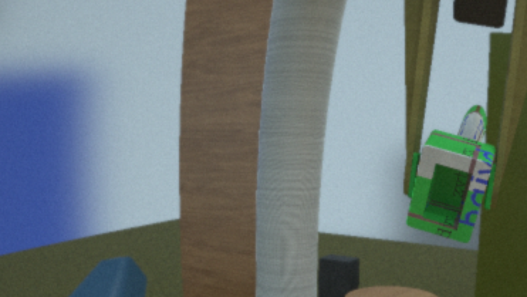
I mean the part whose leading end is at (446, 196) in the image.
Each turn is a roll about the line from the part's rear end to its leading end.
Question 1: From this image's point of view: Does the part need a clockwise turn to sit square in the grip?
no

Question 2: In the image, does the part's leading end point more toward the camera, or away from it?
toward

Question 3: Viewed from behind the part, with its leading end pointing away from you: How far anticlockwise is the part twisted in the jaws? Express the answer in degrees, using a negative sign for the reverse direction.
7

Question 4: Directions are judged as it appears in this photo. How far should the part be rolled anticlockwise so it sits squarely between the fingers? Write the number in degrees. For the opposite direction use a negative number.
7

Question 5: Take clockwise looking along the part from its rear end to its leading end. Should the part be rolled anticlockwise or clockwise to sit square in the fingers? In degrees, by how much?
clockwise, 7°
